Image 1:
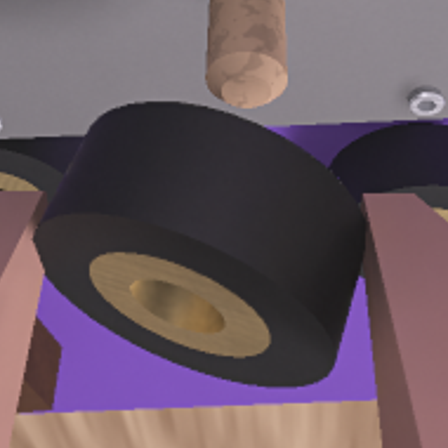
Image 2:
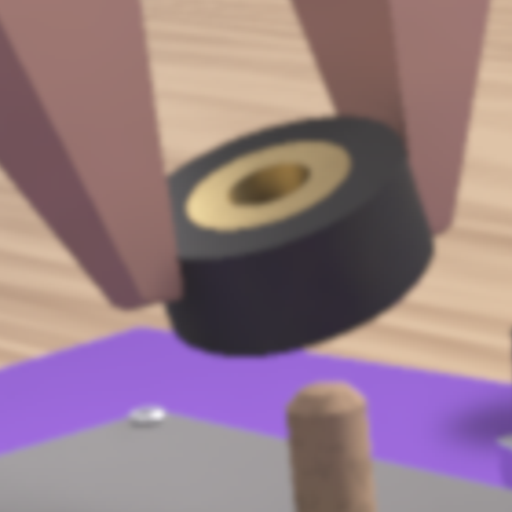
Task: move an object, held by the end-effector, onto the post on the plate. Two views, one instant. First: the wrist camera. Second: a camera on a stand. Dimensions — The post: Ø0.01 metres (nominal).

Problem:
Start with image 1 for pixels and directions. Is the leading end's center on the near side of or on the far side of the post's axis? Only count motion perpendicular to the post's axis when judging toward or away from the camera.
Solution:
Far side

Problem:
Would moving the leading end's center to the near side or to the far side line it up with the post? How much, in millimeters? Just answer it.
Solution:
Near side, 1.6 mm

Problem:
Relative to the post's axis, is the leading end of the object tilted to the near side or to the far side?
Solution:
Near side

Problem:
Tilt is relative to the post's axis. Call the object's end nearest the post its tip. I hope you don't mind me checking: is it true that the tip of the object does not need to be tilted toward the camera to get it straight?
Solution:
Yes

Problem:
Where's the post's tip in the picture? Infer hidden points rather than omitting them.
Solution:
(246, 92)

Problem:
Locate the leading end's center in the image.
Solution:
(223, 191)

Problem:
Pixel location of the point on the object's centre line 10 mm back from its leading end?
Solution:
(191, 271)

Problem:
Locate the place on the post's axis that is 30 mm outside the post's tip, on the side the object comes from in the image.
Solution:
(244, 328)

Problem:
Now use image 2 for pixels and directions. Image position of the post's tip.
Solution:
(323, 388)

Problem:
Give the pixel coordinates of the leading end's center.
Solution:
(304, 286)

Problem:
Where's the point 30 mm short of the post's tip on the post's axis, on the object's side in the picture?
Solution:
(300, 142)

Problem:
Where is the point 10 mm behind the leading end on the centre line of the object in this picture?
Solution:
(278, 214)

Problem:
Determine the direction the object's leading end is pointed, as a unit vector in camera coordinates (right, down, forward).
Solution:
[0.27, 0.83, 0.49]

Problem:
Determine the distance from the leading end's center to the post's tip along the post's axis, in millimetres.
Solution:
13.2 mm

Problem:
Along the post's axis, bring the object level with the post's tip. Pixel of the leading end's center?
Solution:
(314, 394)

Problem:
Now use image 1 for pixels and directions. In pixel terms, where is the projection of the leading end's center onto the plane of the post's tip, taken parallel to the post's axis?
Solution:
(226, 99)

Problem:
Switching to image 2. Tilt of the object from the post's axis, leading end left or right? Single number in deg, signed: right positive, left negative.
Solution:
12.3

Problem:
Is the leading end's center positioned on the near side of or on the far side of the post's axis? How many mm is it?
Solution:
Near side, 2.6 mm

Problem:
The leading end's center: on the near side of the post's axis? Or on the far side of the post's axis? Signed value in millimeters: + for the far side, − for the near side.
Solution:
-2.6
